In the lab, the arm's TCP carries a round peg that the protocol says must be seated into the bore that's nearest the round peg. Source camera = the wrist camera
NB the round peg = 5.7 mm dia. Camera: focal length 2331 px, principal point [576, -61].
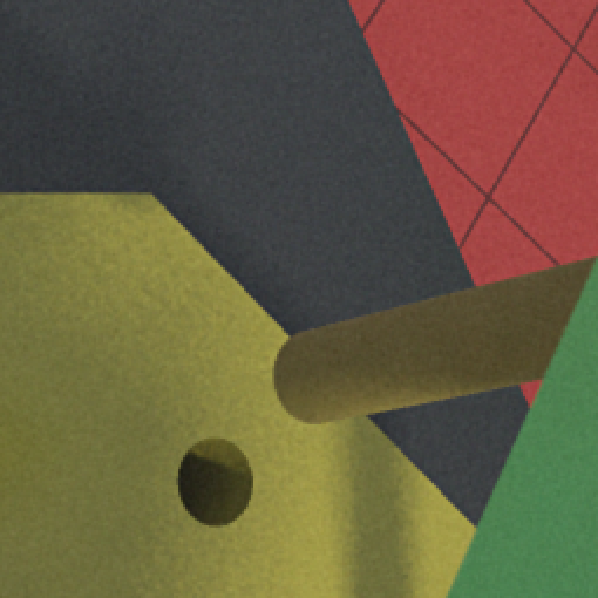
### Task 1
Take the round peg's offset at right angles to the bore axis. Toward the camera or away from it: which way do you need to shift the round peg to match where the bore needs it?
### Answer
Away
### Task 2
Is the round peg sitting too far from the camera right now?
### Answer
No
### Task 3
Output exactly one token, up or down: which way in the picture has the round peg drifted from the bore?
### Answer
up
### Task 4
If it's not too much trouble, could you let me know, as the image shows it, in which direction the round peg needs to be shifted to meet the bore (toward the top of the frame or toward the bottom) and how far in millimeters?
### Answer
Toward the bottom of the frame, 5.2 mm
